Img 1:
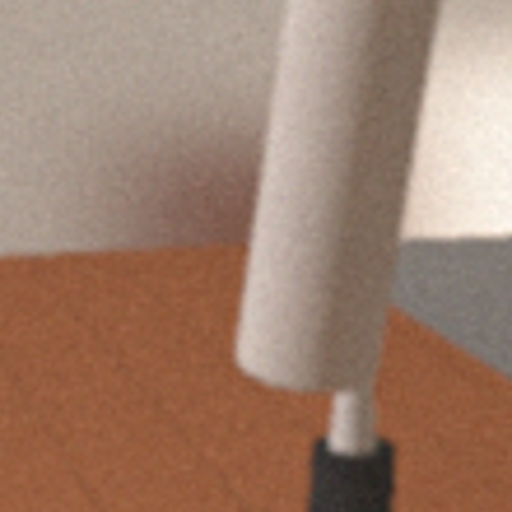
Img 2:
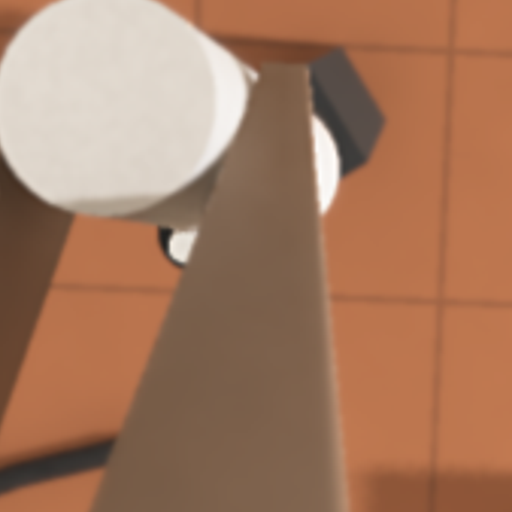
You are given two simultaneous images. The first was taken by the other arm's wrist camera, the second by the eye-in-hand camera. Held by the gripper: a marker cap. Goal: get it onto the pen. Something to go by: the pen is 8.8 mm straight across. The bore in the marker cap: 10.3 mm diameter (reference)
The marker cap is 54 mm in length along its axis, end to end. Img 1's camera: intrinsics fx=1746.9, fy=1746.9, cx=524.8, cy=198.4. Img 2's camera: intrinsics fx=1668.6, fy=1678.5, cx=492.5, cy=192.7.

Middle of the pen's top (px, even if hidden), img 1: [355, 351]
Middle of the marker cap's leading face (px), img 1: [306, 364]
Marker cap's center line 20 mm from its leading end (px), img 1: [340, 150]
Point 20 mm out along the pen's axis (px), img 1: [362, 141]
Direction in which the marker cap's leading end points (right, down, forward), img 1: [-0.18, 0.94, 0.29]
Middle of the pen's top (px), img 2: [183, 247]
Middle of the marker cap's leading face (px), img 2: [267, 170]
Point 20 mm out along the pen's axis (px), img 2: [143, 286]
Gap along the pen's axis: 1.2 mm
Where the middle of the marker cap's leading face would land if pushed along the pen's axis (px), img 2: [269, 168]
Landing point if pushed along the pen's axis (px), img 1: [306, 378]
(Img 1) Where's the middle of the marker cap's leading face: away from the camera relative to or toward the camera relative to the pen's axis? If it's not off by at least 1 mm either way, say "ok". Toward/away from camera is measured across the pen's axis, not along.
Toward
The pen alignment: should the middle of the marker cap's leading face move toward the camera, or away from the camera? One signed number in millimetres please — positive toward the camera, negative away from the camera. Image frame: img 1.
-9.3
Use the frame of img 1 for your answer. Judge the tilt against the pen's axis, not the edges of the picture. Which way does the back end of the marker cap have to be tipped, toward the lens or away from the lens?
Away from the lens
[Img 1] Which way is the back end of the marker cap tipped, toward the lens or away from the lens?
Toward the lens
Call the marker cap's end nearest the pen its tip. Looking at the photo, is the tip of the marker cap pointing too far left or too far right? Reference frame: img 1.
It's pointing too far left.
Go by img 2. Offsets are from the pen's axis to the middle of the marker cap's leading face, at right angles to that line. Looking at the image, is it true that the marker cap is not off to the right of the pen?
No
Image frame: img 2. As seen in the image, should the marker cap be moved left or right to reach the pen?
Left
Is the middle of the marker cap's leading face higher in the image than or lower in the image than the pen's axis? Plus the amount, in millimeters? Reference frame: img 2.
6.9 mm higher
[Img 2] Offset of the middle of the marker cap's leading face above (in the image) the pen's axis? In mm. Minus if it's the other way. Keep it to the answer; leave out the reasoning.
6.9
